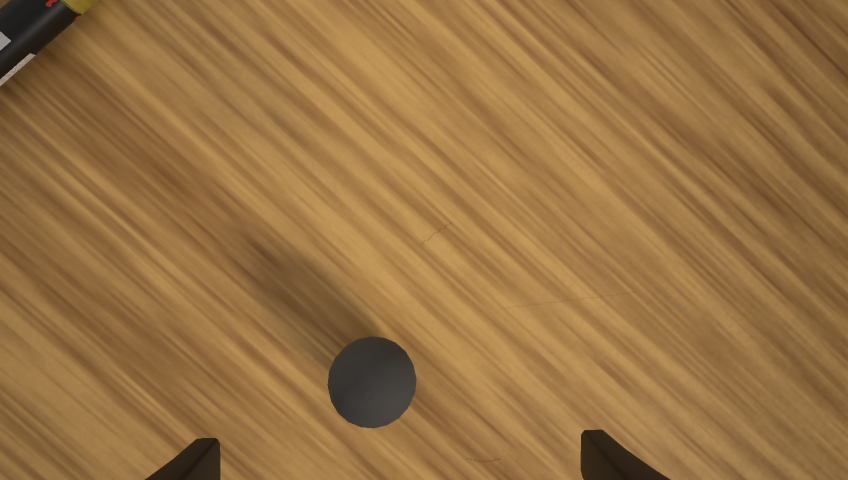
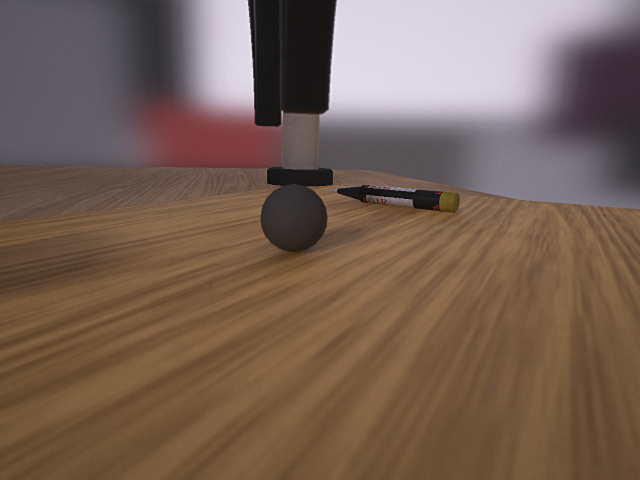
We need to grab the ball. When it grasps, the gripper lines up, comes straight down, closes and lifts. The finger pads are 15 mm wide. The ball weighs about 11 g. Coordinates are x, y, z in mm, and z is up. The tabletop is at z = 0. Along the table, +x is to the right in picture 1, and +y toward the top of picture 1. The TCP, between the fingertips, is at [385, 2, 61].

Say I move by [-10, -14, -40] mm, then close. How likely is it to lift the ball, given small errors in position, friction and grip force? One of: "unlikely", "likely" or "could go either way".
unlikely
